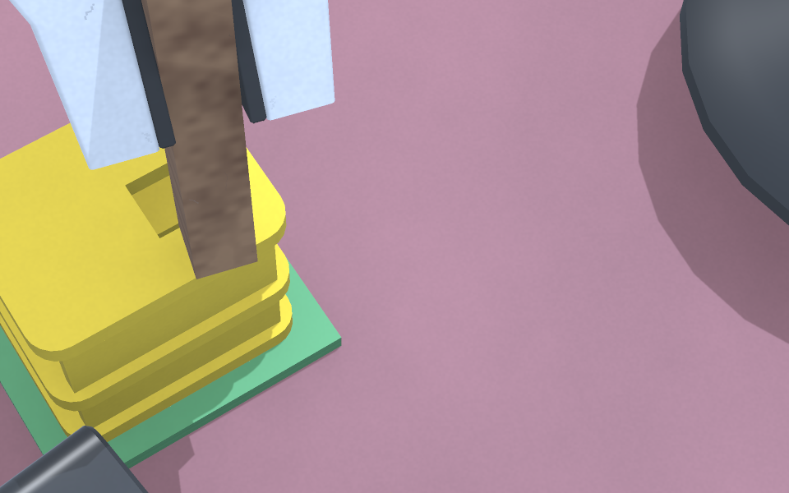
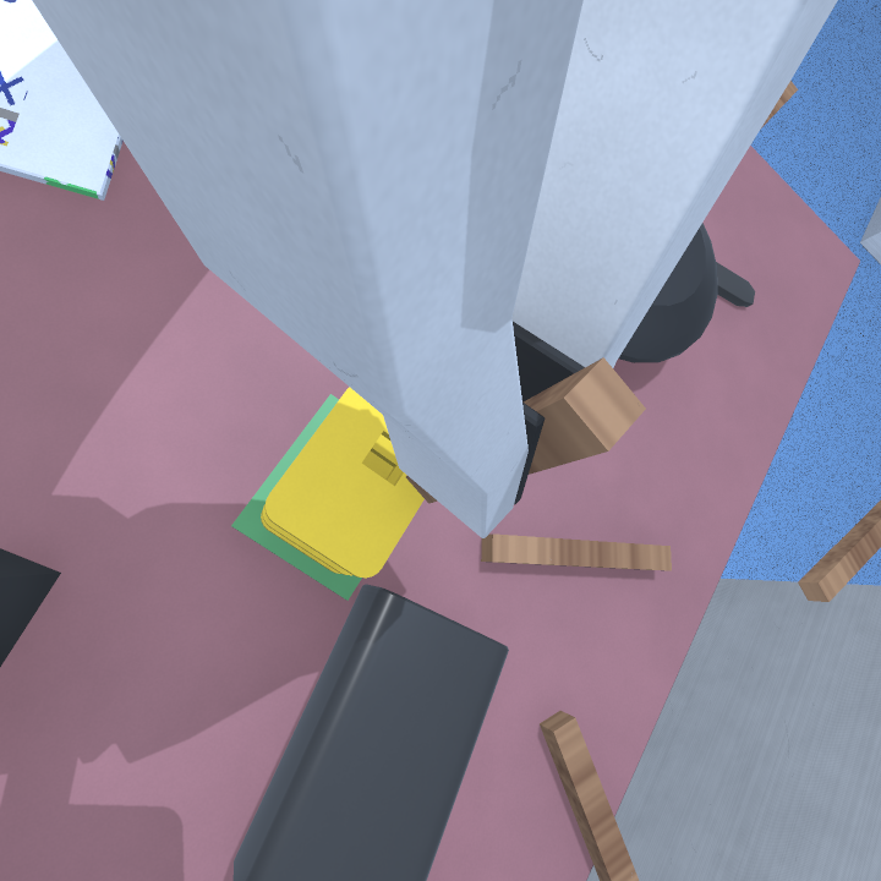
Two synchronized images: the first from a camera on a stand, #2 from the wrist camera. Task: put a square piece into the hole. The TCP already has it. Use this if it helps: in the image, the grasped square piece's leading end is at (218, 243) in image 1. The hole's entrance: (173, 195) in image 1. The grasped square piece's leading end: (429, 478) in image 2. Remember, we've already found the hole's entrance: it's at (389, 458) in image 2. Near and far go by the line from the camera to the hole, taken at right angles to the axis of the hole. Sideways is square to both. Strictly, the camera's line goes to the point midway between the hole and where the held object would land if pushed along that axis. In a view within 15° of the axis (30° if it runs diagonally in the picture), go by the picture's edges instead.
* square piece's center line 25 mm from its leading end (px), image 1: (206, 164)
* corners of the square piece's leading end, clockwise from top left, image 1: (178, 225), (239, 208), (257, 261), (196, 279)
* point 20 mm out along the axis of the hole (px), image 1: (161, 131)
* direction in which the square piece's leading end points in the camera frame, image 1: [-0.03, 0.45, 0.89]
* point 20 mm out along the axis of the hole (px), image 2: (409, 444)
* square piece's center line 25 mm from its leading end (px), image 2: (462, 464)
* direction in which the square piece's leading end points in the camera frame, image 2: [-0.34, 0.20, 0.92]
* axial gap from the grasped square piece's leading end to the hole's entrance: 2.1 mm
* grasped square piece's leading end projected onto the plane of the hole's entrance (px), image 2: (426, 479)
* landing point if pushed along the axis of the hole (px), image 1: (219, 249)
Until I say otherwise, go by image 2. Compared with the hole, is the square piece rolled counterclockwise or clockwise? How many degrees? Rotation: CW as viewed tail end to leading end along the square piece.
14° clockwise
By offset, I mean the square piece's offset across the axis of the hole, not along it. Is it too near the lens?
No
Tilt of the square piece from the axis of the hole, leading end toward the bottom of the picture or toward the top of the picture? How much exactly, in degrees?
0°
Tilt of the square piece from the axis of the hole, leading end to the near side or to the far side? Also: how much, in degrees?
0°
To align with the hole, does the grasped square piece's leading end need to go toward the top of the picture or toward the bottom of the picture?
up
